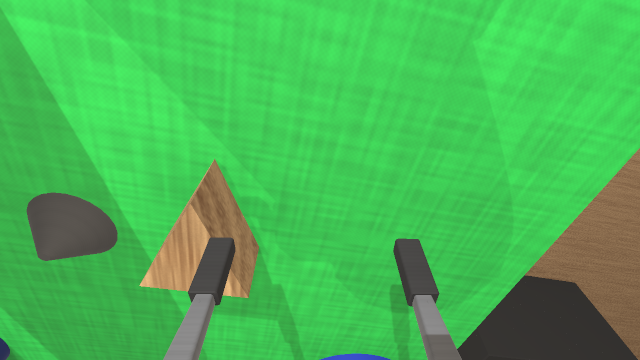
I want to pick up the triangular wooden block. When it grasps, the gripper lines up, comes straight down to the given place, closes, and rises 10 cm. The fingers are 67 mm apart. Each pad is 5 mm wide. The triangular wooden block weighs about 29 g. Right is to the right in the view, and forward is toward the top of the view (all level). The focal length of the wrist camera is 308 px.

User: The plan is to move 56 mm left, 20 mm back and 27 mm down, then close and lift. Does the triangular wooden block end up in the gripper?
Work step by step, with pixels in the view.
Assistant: Open fingertips: (146, 233) and (273, 234)
Their height above the table: 7 mm
Way in: clear.
The fingers overlap it by 27 mm from their tips.
Width at the pads: 41 mm
Once gripped, the pads press on it about 25° from head-on.
Weight: about 29 g
Center of mass: (204, 239), 6 mm horizontally from the middle of where it's gripped
The pads can hold that.
Answer: Yes.
